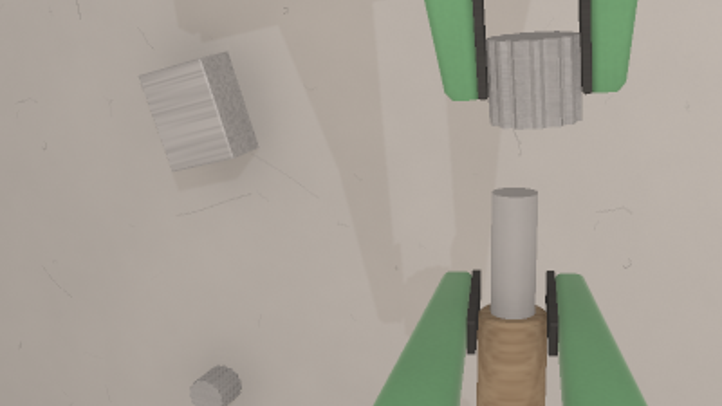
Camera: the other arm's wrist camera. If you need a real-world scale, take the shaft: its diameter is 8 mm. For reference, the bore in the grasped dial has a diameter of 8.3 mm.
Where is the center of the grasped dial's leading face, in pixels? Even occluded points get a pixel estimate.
[536, 120]
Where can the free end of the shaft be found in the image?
[515, 192]
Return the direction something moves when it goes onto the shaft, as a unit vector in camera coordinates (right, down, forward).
[0.00, 0.95, 0.30]
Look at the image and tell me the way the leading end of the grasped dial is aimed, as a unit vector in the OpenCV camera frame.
[0.07, 0.94, 0.33]
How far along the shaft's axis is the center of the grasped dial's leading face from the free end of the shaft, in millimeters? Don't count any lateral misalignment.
12 mm
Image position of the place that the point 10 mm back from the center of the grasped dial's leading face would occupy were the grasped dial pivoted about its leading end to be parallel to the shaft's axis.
[537, 59]
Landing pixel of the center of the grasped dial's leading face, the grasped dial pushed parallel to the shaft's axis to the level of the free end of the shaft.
[534, 192]
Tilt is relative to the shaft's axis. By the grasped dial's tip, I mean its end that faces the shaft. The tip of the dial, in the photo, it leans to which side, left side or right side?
right
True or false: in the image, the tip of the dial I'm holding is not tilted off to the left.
True
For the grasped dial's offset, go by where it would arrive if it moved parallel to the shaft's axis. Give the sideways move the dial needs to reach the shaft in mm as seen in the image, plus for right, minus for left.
-3 mm
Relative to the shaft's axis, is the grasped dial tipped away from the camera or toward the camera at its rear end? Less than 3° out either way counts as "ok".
ok
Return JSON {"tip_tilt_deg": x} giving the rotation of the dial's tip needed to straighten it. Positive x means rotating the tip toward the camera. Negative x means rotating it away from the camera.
{"tip_tilt_deg": 2}
